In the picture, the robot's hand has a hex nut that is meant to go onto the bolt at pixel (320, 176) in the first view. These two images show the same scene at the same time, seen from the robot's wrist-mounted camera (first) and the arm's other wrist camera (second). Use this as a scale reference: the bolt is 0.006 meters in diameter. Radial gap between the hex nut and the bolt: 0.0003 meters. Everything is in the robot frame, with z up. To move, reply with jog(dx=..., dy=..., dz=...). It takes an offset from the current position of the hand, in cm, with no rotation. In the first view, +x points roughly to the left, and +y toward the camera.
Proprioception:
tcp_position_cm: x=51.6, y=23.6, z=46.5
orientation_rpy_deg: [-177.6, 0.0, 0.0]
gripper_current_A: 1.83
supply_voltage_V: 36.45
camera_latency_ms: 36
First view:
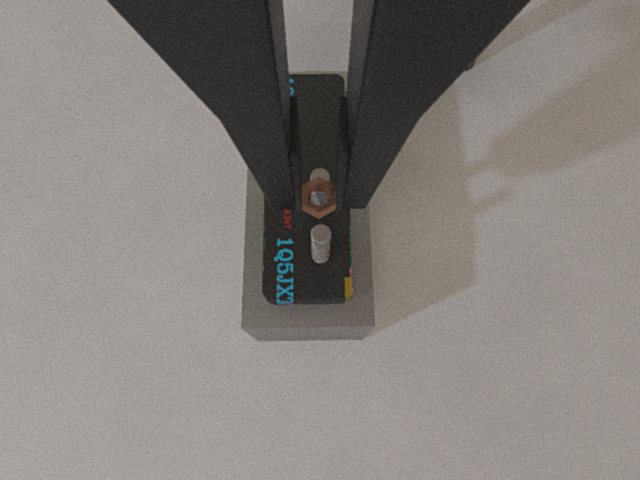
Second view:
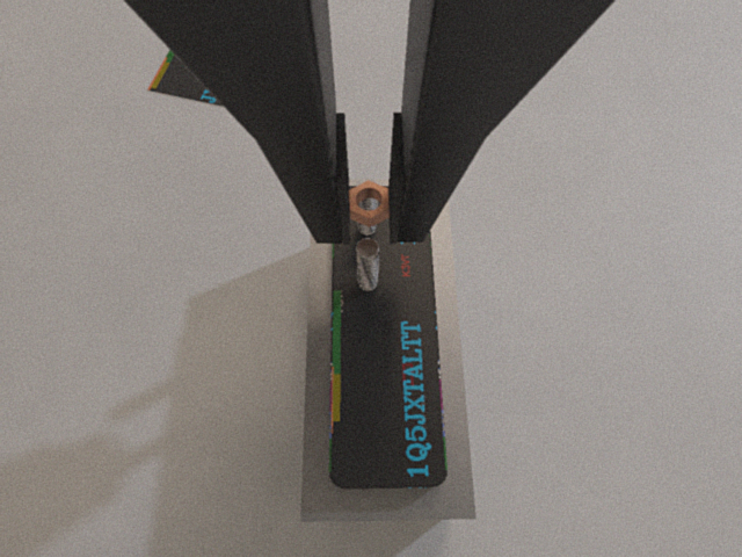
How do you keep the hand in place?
jog(dx=0.0, dy=0.0, dz=0.0)
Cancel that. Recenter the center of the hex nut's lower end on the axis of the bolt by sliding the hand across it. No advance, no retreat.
jog(dx=-0.1, dy=-1.0, dz=0.0)
